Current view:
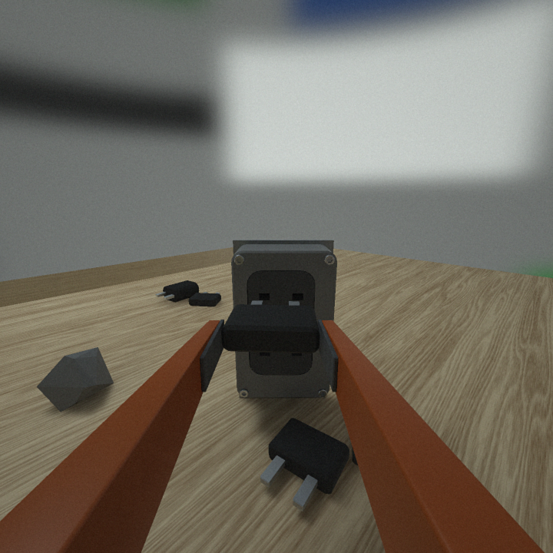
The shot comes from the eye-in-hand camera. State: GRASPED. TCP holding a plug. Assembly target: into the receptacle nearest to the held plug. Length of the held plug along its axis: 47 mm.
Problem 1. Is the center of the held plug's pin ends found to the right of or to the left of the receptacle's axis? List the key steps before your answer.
Tip at (275, 303), receptacle at (281, 296)
Gap along the axis ≈ 13.8 mm
Pushed straight in, it lands at (275, 296)
Its miss has a component of 5.2 px to the left
Scale that way ≈ 1.53 px/mm
Offset = 5.2 / 1.53 = 3.4 mm
Answer: Left

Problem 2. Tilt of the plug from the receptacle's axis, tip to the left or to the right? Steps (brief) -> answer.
Tip at (275, 303)
30 mm back along its center line: (272, 325)
If it were straight, that would be at (275, 325)
The difference has a component of 3.3 px to the left
At about 1.99 px/mm, that's 3.3 / 1.99 = 1.7 mm
Its rear end leans asin(1.7 / 30) = 3° that way, so its tip points to the right
Answer: Right

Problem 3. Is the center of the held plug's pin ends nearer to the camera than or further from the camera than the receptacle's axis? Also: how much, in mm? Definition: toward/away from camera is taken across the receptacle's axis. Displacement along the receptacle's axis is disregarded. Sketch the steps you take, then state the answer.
Tip at (275, 303), receptacle at (281, 296)
Gap along the axis ≈ 13.8 mm
Pushed straight in, it lands at (275, 296)
Its miss has a component of 0.7 px nearer to the camera
Scale that way ≈ 1.45 px/mm
Offset = 0.7 / 1.45 = 0.5 mm
Answer: Nearer, 0.5 mm
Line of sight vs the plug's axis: 21 degrees
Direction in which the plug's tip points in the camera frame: [0.05, -0.26, 0.96]
